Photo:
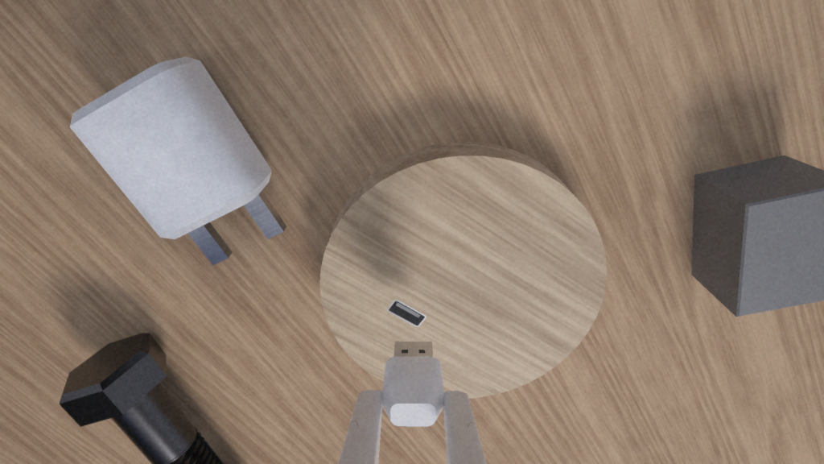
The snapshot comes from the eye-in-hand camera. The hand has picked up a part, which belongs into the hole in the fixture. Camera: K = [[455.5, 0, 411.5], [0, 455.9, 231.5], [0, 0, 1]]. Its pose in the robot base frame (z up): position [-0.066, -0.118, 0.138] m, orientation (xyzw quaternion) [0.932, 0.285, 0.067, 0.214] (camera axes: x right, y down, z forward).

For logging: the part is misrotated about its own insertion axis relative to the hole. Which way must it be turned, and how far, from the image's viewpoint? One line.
clockwise 33.7 degrees
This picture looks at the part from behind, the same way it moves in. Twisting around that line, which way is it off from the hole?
Counterclockwise.
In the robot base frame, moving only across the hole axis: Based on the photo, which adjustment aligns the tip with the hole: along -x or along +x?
-x
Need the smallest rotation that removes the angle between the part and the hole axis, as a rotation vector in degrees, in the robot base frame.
[5, 4, 0]
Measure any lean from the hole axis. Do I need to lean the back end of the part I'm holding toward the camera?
No.
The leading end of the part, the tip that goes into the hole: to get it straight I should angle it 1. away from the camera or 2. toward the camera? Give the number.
2
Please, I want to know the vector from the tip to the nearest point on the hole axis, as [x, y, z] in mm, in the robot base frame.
[-2.6, -0.1, 0.0]
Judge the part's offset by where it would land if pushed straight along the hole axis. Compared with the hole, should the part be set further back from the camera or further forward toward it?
Further forward
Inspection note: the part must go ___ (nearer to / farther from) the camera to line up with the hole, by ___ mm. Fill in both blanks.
Nearer to, 1.3 mm
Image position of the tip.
(413, 347)
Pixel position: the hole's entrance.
(406, 313)
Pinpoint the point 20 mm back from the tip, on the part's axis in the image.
(413, 388)
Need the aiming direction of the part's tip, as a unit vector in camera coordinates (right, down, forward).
[0.01, -0.34, 0.94]
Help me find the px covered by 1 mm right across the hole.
2.8
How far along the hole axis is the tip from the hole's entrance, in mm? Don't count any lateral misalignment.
16.2 mm
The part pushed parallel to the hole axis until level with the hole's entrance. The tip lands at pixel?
(413, 316)
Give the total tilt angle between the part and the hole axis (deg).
6.1
